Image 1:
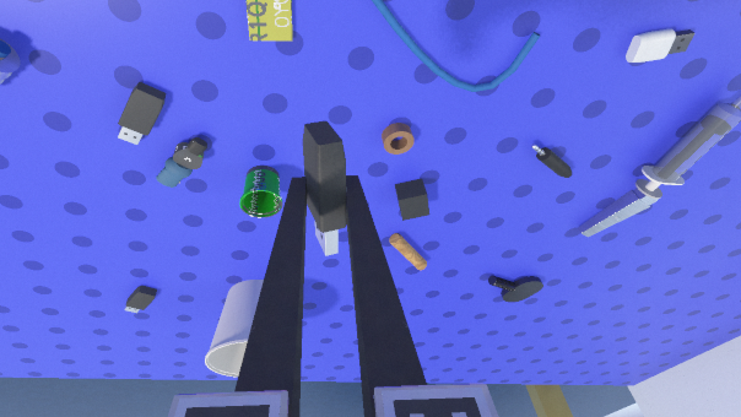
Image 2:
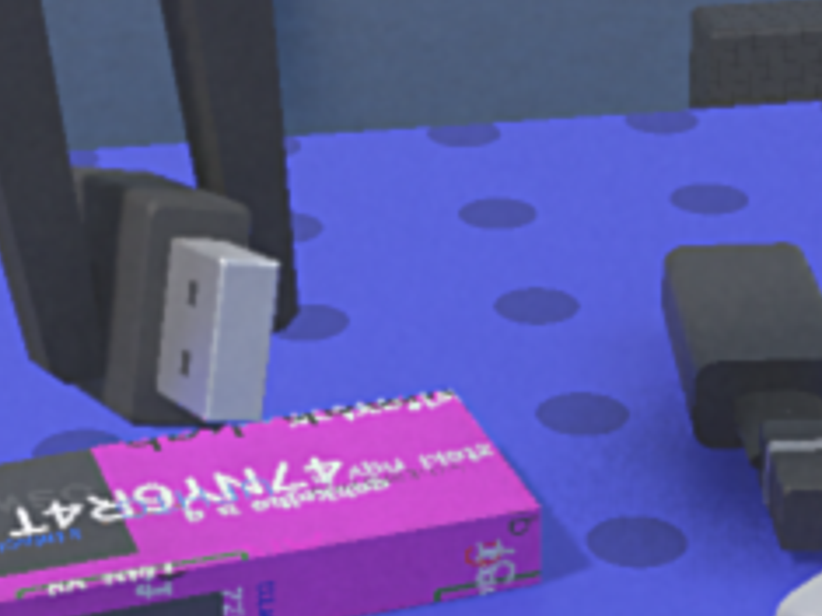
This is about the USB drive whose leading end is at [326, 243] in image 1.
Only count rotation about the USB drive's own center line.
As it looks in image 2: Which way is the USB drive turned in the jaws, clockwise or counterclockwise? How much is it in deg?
clockwise, 17 deg

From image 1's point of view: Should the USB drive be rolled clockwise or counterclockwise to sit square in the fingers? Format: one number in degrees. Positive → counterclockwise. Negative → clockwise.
-17

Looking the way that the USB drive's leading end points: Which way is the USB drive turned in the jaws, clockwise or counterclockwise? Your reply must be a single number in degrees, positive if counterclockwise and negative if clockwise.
17
